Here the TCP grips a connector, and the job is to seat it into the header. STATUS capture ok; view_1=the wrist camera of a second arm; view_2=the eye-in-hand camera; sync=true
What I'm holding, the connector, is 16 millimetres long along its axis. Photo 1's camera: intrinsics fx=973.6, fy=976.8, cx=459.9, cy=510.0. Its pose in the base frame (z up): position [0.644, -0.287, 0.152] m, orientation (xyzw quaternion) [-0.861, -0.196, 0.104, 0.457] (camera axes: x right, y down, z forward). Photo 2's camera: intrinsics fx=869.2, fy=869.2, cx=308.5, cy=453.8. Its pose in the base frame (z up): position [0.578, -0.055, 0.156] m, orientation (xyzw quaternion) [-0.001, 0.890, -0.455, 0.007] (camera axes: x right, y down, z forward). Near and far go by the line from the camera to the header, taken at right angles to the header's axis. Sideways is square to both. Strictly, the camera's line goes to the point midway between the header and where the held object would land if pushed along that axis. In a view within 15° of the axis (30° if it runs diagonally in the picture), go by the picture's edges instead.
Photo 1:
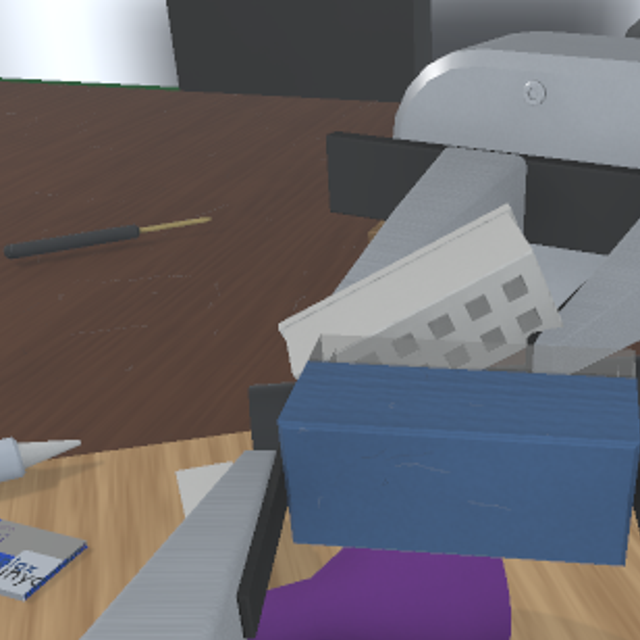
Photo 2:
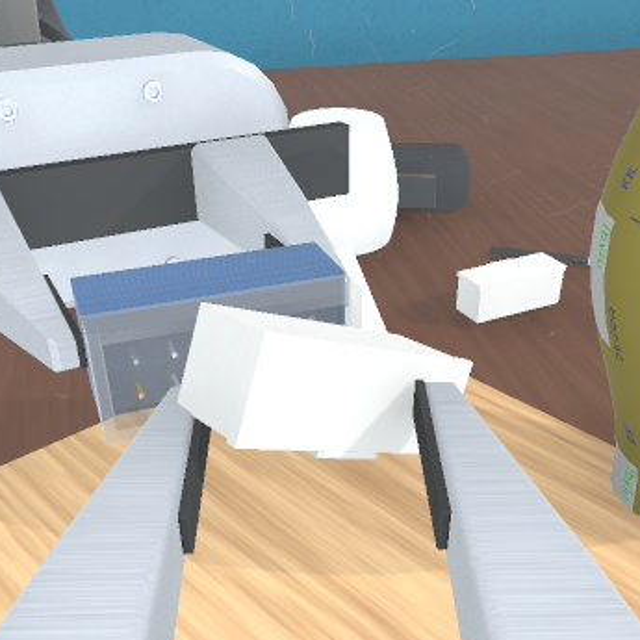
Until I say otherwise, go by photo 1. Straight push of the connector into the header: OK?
Not yet. Tilt the connector's rear end 20° right, pivoting on its leading end. Turn it 24° counterclockwise, as seen from its rear end. Move the connector 7.8 mm right and 1.4 mm farther from the camera. Then push it straight in.
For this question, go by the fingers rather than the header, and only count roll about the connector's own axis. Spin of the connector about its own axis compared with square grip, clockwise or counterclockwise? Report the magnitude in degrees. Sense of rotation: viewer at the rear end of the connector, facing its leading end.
21° clockwise
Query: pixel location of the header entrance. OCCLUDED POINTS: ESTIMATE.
(474, 401)
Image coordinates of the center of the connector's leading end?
(431, 351)
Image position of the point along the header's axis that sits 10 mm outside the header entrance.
(481, 368)
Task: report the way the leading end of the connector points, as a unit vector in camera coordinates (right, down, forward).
[0.23, 0.62, -0.75]
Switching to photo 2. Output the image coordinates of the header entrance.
(234, 366)
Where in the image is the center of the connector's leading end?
(295, 366)
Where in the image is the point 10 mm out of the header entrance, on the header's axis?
(252, 396)
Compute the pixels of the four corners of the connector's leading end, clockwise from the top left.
(199, 301), (397, 334), (371, 417), (175, 404)
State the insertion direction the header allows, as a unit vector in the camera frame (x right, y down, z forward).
[-0.32, -0.52, 0.79]
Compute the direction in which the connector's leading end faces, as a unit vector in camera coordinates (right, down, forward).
[-0.62, -0.37, 0.69]
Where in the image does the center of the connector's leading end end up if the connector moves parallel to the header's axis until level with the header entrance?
(278, 341)
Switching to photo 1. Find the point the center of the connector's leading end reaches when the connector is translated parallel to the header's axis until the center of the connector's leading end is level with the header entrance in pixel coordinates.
(423, 380)
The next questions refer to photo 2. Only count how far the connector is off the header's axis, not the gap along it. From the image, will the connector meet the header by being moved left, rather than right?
Yes
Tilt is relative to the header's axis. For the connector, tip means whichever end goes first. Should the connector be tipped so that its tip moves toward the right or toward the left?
Its tip should move toward the right.
